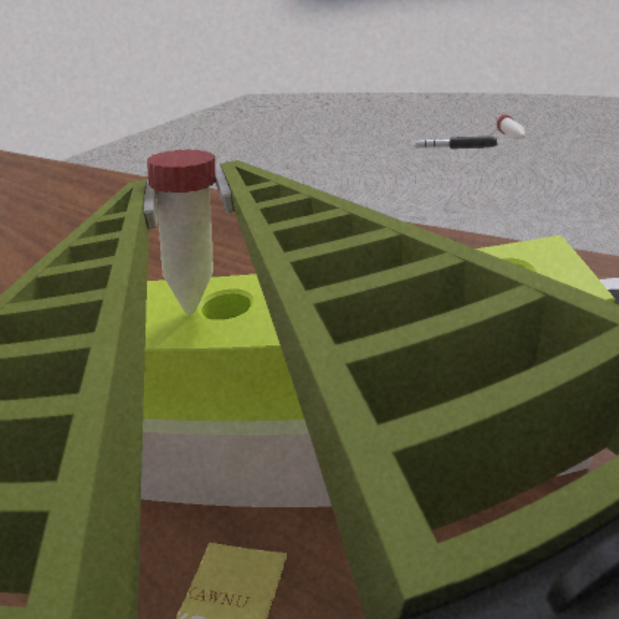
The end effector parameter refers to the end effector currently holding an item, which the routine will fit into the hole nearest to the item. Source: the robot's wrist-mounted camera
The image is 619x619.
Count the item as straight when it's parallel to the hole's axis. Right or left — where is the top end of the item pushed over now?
It is pushed over to the right.
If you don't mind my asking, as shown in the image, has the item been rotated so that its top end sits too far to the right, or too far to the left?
Its top end sits 8° too far to the right.
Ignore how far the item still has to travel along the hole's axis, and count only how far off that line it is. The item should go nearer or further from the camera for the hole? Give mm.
Further, 1.6 mm.
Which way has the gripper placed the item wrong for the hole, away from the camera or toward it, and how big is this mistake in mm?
Toward the camera, 1.6 mm.
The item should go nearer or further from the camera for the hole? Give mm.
Further, 1.6 mm.
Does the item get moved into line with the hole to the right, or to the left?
right
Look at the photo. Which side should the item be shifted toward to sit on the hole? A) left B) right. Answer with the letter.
B
